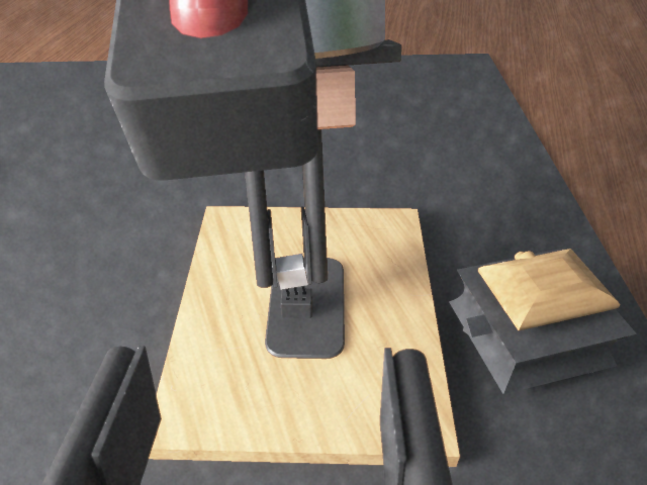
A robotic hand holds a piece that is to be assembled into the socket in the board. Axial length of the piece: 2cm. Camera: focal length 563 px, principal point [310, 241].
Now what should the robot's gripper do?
Tilt the piece's upper end 6° to the right and 8° further from the camera, pivoting on its tip. Twist it 8° clockwise, as seen from its upper end. Then push it straight in.

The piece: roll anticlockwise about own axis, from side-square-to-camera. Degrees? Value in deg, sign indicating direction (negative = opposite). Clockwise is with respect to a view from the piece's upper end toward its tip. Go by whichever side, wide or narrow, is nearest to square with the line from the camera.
-6
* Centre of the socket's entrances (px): [296, 295]
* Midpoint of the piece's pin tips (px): [296, 290]
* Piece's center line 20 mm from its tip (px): [289, 263]
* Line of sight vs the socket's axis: 42°
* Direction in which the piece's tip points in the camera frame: [0.12, 0.63, 0.77]
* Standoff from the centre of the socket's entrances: 3 mm
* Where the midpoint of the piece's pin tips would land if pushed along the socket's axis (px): [296, 295]
